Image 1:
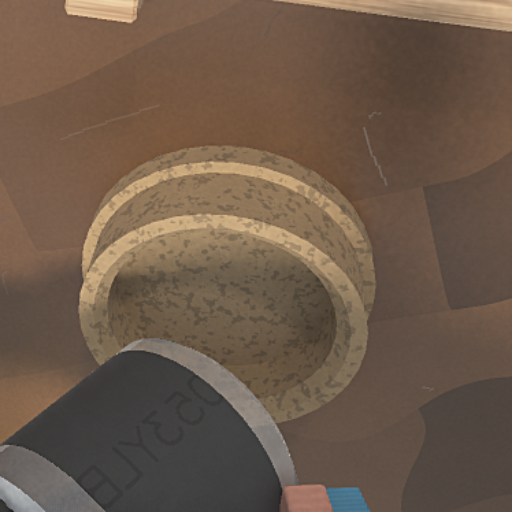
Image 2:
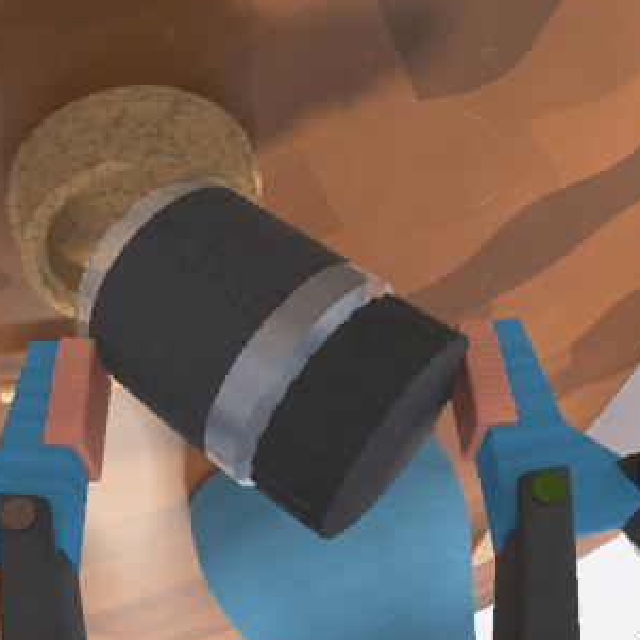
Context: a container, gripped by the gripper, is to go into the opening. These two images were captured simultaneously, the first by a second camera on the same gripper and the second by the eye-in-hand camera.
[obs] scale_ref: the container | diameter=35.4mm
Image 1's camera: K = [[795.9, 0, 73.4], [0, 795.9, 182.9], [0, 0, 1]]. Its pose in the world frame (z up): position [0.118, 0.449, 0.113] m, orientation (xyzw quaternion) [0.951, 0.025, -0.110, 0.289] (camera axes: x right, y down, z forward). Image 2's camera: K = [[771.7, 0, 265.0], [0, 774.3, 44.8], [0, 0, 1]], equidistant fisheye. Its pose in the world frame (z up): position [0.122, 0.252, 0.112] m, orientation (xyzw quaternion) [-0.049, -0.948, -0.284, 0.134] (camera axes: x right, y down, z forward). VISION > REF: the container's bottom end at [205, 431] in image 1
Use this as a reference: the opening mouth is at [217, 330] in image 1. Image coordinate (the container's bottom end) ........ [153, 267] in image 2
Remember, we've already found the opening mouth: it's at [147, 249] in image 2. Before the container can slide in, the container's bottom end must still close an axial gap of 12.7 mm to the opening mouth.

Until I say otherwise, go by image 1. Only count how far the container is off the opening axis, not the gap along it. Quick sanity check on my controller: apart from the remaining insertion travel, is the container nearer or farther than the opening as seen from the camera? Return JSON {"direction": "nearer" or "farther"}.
{"direction": "farther"}

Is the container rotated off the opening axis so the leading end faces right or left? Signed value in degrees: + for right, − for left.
+32

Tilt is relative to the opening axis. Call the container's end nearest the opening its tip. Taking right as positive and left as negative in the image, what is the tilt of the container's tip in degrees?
32°

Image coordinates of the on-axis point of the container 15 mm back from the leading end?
[142, 492]

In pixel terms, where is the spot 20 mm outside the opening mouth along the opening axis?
[205, 428]

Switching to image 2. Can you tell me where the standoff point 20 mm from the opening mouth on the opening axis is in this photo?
[168, 336]

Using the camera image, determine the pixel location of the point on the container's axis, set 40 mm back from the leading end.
[351, 408]

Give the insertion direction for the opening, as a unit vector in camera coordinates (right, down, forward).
[-0.28, -0.53, 0.80]

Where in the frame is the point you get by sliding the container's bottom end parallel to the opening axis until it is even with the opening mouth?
[140, 213]

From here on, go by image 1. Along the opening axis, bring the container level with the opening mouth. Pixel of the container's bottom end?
[212, 371]

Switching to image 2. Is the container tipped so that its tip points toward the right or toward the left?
Its tip points toward the left.

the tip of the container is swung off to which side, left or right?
left
